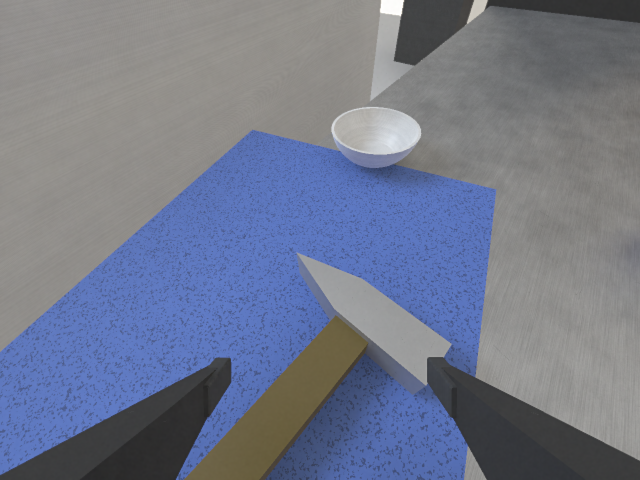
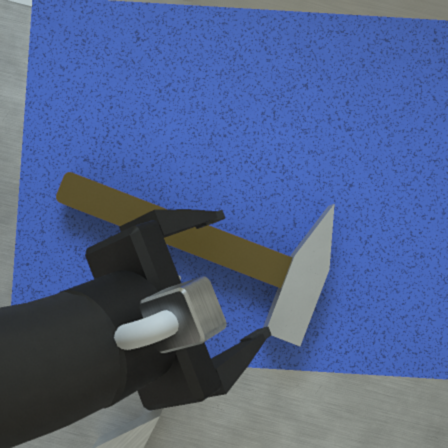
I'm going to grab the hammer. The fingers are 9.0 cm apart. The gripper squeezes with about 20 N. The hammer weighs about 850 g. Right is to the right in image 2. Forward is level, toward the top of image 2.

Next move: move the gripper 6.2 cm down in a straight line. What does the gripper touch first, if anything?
The hammer
